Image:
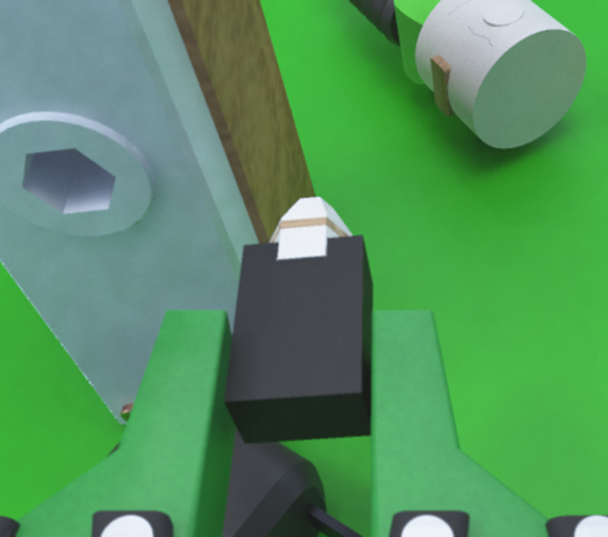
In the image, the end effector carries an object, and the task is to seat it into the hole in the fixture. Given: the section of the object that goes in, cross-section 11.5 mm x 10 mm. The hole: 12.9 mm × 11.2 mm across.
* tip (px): (313, 209)
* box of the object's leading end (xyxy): [294, 197, 332, 222]
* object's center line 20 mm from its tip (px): (305, 330)
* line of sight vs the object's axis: 46.6°
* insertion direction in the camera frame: [0.00, -0.77, 0.64]
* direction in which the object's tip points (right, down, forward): [0.00, -0.77, 0.64]
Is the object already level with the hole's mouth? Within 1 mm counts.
yes
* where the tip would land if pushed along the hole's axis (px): (313, 209)
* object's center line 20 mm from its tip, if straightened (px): (305, 330)
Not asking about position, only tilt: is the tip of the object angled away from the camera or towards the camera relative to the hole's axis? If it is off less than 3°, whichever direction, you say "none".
none
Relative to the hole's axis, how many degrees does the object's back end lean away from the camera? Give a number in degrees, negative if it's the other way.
0.0
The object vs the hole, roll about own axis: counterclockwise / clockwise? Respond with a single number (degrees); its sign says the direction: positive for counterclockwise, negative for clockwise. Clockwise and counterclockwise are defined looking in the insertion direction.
-1.2
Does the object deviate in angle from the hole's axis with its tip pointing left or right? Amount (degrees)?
0.0°
